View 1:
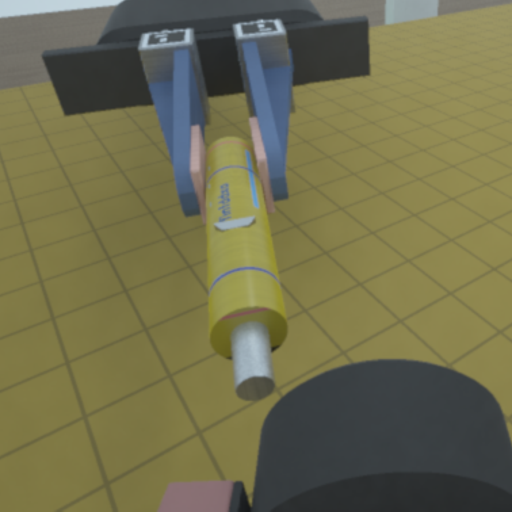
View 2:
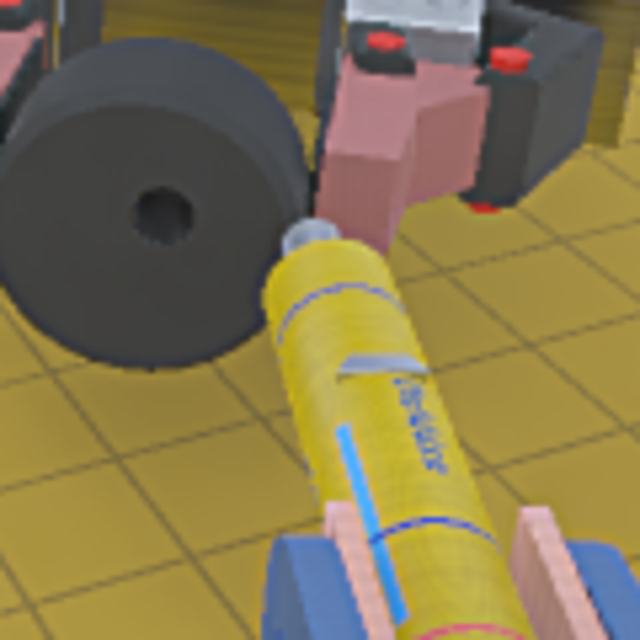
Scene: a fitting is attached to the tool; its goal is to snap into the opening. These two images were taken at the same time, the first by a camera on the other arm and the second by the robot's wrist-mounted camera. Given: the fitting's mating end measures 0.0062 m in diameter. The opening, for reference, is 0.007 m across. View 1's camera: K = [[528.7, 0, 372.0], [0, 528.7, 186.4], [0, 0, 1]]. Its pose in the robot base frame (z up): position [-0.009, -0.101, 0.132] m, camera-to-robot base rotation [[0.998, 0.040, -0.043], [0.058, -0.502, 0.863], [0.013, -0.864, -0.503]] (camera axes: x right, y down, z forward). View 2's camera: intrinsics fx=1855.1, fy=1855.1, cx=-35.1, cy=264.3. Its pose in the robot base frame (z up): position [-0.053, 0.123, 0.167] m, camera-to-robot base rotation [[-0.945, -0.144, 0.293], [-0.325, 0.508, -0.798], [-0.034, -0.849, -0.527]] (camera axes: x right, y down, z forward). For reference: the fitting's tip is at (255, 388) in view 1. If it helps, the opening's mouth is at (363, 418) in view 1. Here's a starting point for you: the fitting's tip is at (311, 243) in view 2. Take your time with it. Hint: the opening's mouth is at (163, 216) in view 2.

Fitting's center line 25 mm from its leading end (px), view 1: (243, 279)
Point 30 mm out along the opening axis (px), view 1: (357, 277)
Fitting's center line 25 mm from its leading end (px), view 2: (353, 368)
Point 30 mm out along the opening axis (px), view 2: (124, 355)
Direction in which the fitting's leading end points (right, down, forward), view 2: [0.00, -0.49, 0.87]
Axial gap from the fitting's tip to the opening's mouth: 5.1 mm
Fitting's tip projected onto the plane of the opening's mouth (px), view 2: (313, 221)
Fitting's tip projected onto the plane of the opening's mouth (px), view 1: (251, 419)
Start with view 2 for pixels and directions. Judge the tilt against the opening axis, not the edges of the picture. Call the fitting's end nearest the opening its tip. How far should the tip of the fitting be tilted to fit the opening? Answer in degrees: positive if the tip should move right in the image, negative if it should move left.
+12°
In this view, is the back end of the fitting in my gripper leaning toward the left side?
No
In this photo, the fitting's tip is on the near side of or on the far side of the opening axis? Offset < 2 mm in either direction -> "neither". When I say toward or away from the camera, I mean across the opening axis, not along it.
Near side
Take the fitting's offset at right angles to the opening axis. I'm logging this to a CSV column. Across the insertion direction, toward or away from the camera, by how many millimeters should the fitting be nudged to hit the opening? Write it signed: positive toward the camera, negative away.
-3.0
